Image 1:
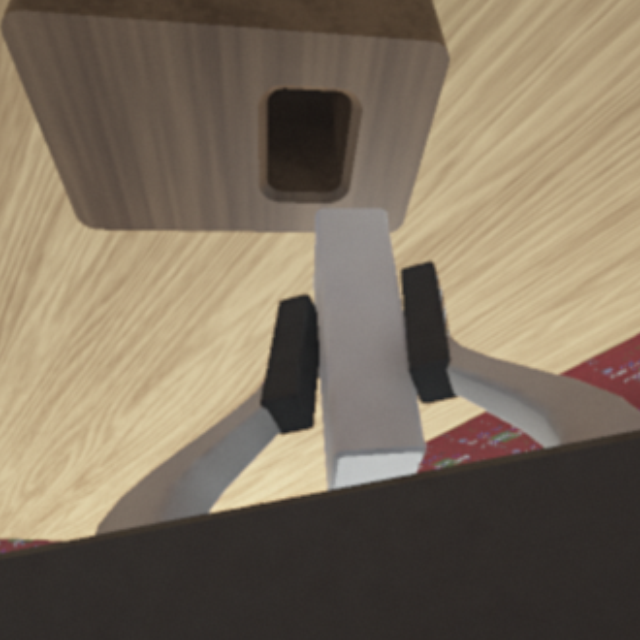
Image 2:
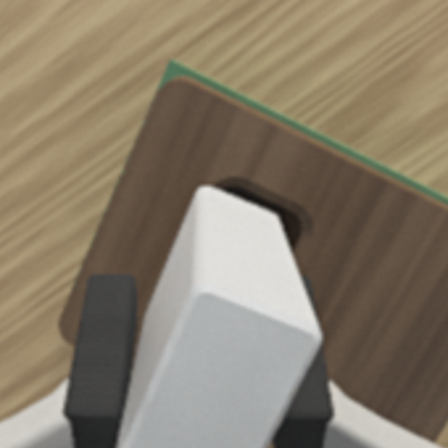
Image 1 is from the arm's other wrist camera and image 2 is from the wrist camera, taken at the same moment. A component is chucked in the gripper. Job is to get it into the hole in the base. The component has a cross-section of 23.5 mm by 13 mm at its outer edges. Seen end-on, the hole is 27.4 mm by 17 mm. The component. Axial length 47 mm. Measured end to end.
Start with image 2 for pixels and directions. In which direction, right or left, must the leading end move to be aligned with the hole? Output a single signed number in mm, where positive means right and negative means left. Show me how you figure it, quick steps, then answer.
Leading end at (210, 271), hole at (234, 269)
Gap along the axis ≈ 23.8 mm
Pushed straight in, it lands at (208, 237)
Its miss has a component of 25.5 px left
Scale that way ≈ 5.55 px/mm
Offset = 25.5 / 5.55 = 4.6 mm
Answer: 4.6
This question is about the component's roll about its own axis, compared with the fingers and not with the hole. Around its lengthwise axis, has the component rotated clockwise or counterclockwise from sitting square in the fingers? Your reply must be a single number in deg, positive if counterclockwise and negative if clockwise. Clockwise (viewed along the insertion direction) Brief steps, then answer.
Across its leading end, its midline runs from (174, 256) to (245, 285)
Square in the fingers, that would run from (171, 270) to (248, 271)
So it's rolled about 22° clockwise
Answer: -22
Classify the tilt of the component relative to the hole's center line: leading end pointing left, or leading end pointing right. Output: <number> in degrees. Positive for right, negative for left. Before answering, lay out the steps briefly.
Leading end at (210, 271)
30 mm back along its center line: (211, 346)
If it were straight, that would be at (212, 337)
The difference has a component of 1.4 px left
At about 8.72 px/mm, that's 1.4 / 8.72 = 0.2 mm
Its tail end leans asin(0.2 / 30) = 0° that way
Answer: 0
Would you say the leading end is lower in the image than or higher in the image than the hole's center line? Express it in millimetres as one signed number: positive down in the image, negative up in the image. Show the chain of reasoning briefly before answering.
Leading end at (210, 271), hole at (234, 269)
Gap along the axis ≈ 23.8 mm
Pushed straight in, it lands at (208, 237)
Its miss has a component of 31.8 px up in the image
Scale that way ≈ 5.44 px/mm
Offset = 31.8 / 5.44 = 5.8 mm
Answer: -5.8
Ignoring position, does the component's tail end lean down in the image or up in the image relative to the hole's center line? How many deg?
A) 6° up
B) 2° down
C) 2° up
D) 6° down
B
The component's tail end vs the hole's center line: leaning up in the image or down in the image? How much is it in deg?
Down, 2°
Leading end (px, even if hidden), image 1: (347, 249)
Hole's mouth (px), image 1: (307, 151)
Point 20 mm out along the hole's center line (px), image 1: (313, 222)
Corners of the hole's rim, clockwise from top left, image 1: (266, 92), (355, 97), (340, 198), (267, 196)
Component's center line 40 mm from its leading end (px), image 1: (368, 438)
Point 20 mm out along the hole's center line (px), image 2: (239, 301)
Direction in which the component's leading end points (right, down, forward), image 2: [-0.01, -0.37, 0.93]
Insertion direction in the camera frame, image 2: [-0.01, -0.34, 0.94]
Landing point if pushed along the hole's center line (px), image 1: (337, 164)
